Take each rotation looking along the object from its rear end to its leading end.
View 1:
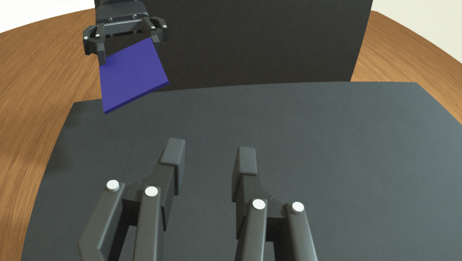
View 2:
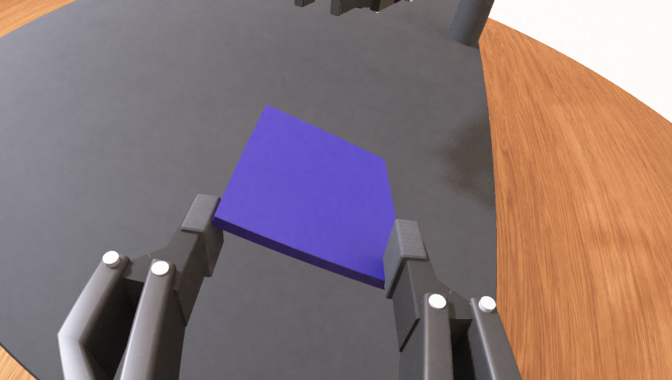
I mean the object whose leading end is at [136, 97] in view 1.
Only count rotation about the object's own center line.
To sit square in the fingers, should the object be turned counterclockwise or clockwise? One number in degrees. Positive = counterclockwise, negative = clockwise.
19

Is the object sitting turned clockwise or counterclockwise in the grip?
clockwise
